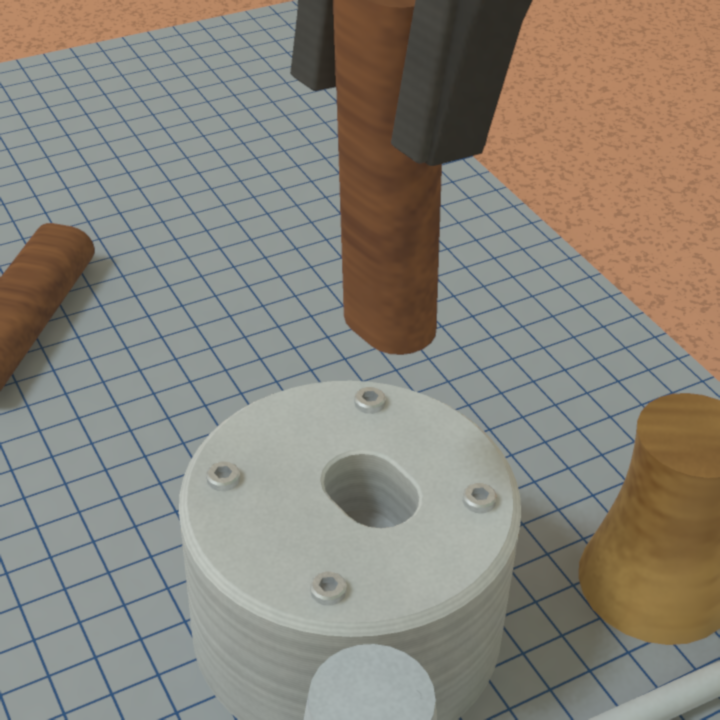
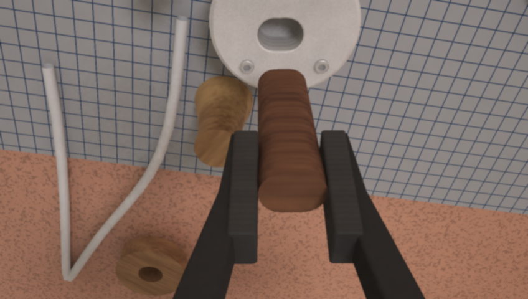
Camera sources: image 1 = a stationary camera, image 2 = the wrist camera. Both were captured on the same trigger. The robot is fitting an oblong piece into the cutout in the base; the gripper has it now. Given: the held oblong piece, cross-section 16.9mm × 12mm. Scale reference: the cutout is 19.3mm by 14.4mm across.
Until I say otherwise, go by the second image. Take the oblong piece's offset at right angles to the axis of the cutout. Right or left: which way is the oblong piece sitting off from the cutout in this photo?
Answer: left

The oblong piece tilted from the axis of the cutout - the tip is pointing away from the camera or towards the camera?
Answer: Away

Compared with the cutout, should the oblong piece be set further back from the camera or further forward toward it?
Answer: Further forward

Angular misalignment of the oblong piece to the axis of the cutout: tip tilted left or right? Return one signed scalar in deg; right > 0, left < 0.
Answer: -0.9
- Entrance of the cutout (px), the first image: x=371, y=487
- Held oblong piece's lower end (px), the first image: x=389, y=322
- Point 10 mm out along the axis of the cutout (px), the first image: x=372, y=449
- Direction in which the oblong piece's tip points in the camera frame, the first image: [0.02, 0.74, 0.67]
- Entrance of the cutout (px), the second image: x=280, y=35
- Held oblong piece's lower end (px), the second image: x=281, y=84
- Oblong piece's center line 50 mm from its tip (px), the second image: x=290, y=171
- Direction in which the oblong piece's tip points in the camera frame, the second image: [-0.02, -0.56, 0.83]
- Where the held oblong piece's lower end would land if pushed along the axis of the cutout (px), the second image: x=279, y=40
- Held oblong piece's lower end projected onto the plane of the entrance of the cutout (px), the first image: x=381, y=484

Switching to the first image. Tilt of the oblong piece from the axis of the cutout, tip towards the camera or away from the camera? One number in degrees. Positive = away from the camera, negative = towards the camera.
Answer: 1.0
